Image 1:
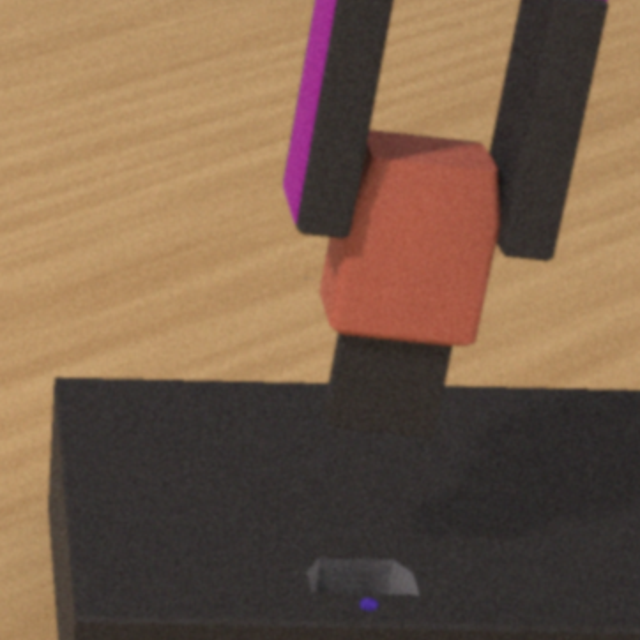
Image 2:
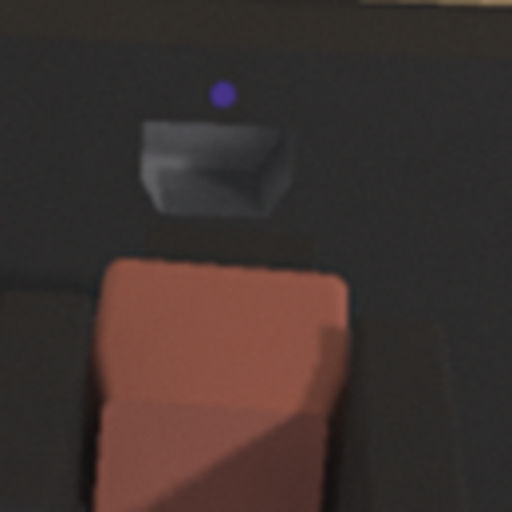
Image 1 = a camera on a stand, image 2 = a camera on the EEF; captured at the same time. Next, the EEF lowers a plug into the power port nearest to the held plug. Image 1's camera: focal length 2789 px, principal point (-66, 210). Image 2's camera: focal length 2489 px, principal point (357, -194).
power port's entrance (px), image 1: (360, 576)
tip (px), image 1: (376, 418)
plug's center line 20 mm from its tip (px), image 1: (406, 265)
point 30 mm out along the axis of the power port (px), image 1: (383, 356)
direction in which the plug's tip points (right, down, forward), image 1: [-0.12, 0.92, 0.37]
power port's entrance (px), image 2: (217, 170)
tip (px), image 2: (227, 274)
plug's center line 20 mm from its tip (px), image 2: (218, 382)
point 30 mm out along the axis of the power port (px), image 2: (241, 293)
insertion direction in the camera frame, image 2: [-0.11, -0.16, 0.98]
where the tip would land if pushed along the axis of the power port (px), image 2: (212, 191)
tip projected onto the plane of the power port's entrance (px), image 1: (361, 567)
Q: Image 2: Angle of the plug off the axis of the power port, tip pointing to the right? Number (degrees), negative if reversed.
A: 6
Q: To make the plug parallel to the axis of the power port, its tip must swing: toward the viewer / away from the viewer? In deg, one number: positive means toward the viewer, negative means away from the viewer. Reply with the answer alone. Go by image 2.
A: -1
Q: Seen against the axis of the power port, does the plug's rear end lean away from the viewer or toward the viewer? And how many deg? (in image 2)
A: away, 1°
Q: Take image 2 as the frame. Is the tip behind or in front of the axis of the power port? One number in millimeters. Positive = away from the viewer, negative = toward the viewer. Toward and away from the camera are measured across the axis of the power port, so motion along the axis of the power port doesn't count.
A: 1.8
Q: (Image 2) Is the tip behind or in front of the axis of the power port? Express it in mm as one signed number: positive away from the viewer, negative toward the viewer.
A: 1.8
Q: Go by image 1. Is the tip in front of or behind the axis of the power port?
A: behind
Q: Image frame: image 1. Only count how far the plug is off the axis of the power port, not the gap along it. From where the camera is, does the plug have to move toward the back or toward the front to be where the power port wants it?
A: front
